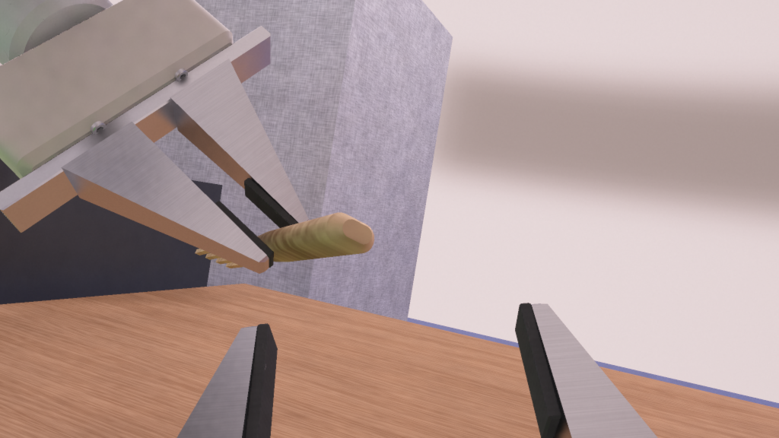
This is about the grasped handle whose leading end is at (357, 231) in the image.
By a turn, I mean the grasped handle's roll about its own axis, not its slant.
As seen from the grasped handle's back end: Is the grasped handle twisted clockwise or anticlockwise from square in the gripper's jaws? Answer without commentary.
clockwise

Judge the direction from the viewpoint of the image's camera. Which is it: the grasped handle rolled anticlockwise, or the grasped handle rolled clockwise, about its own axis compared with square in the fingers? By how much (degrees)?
anticlockwise, 26 deg

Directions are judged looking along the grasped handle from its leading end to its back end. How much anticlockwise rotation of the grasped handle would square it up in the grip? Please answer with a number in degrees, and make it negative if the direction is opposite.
-26

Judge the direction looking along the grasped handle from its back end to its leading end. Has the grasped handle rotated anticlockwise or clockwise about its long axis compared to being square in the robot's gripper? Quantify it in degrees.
clockwise, 26 deg
